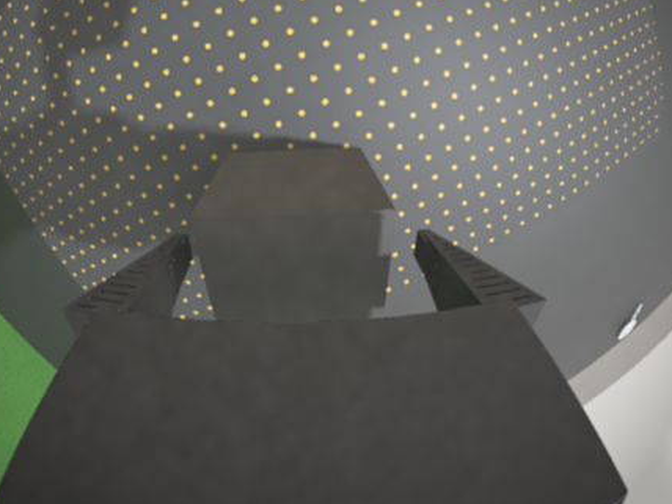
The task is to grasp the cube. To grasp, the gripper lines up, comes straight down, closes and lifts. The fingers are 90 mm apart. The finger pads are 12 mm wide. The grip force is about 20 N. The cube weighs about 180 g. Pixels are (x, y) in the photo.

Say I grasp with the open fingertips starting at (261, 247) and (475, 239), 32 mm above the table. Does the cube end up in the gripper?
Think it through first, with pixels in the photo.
Way in: a finger hits the cube at (252, 306).
Answer: No
